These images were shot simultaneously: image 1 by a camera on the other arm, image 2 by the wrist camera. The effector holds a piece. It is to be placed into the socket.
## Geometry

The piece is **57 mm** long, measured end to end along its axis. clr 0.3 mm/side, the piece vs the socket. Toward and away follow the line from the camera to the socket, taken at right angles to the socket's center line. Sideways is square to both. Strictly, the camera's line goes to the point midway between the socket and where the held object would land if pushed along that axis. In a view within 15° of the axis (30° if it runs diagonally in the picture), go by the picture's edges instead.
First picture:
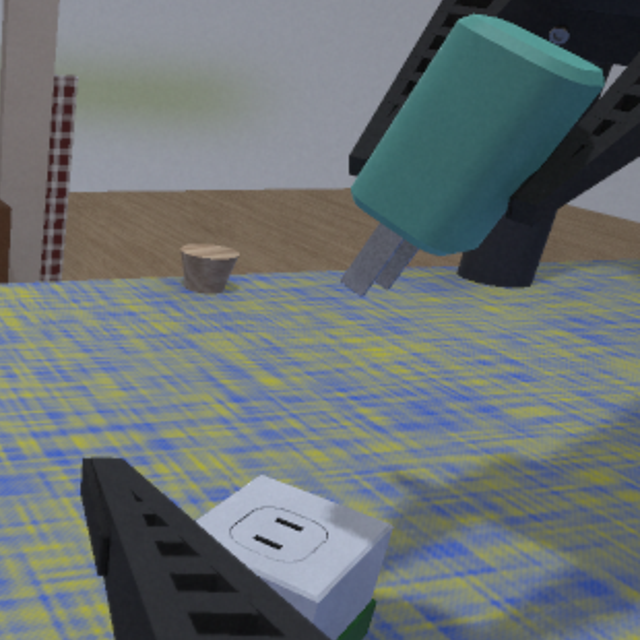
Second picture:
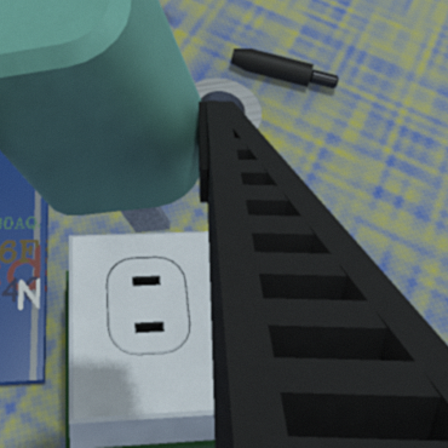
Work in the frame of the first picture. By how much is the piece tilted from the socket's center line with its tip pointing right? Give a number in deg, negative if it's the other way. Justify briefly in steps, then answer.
Tip at (364, 286)
50 mm back along its center line: (512, 77)
If it were straight, that would be at (422, 52)
The difference has a component of 94.4 px right
At about 5.45 px/mm, that's 94.4 / 5.45 = 17.3 mm
Its back end leans asin(17.3 / 50) = 20° that way, so its tip points left
Final answer: -20
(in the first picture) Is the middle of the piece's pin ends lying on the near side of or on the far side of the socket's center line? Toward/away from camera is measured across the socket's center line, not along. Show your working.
The first picture: tip at (364, 286), socket at (278, 533)
The second picture: tip at (154, 196), socket at (147, 303)
Let g be the gap along the axis, d the offset away from the first picture's camera, and s the offset to the right in the first picture
s ≈ 6.0 mm
In the first picture it looks 61.3 mm out along the axis: 0.87 g + 0.5 d - 0.01 s = 61.3
In the second picture it looks 18.9 mm out along the axis: 0.38 g - 0.78 d - 0.5 s = 18.9
Solving: g = 67.7 mm, d = 4.9 mm
Final answer: Far side
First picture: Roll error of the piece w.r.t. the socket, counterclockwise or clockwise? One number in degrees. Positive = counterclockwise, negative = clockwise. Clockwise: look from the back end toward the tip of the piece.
-6
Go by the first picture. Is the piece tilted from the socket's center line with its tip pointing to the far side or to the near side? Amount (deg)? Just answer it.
Far side, 7°
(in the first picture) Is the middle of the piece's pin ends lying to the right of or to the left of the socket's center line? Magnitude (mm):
Right, 6.0 mm
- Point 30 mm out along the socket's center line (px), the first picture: (301, 433)
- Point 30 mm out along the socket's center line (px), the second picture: (157, 252)
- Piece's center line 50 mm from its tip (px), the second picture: (45, 23)
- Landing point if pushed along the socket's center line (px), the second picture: (133, 329)
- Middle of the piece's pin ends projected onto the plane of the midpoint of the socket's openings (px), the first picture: (303, 529)
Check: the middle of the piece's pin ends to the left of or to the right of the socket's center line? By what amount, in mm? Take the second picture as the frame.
Left, 2.4 mm
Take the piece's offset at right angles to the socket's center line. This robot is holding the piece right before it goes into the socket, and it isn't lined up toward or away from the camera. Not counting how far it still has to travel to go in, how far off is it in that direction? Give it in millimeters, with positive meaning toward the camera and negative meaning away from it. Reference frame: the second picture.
+7.6 mm
